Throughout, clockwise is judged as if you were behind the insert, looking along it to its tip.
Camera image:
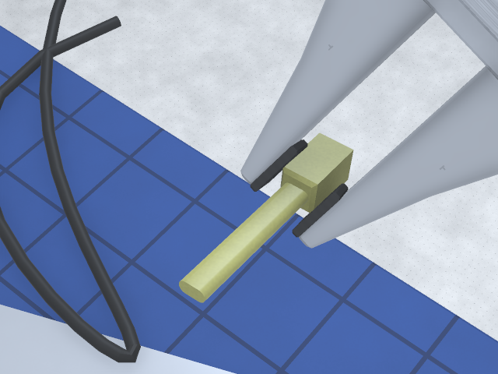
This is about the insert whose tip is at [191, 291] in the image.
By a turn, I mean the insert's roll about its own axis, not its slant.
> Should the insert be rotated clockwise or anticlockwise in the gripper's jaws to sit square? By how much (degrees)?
Anticlockwise, 27.4°
